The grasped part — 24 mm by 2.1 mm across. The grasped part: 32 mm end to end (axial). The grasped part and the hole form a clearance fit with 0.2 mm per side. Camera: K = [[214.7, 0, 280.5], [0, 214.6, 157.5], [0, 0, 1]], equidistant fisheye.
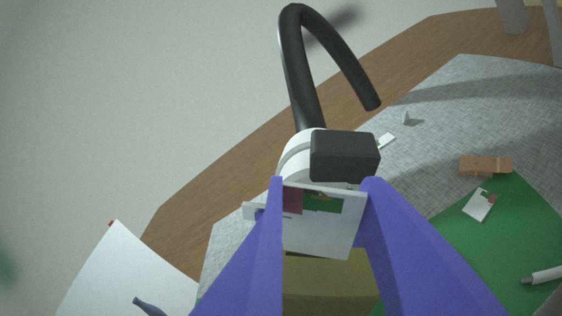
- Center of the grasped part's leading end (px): (315, 253)
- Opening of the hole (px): (315, 255)
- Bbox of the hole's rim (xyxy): [285, 251, 344, 259]
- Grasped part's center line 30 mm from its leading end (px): (323, 194)
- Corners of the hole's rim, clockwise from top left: (286, 251), (343, 254), (344, 259), (285, 255)
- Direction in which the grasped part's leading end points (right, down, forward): [0.03, 0.85, 0.53]
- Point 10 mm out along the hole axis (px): (317, 238)
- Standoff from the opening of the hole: 0.0073 m
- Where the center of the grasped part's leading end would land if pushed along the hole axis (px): (313, 265)

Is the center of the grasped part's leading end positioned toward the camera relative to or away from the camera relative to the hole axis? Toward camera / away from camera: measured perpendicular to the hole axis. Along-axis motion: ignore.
Toward

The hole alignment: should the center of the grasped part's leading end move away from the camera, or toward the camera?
Away

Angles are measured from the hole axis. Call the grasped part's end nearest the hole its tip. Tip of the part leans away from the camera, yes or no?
Yes

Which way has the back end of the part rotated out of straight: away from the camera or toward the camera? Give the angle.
Toward the camera, 10°

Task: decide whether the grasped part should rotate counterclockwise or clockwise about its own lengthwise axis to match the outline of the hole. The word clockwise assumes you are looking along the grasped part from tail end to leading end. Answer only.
Counterclockwise

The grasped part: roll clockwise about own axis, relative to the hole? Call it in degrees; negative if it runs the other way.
8

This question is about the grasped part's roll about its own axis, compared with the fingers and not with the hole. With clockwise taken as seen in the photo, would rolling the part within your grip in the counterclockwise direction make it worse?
No

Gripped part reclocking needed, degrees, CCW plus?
+16°

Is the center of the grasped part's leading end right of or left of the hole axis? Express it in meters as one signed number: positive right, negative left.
-0.0001

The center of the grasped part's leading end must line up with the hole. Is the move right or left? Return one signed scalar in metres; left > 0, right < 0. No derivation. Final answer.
-0.0001
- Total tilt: 10°
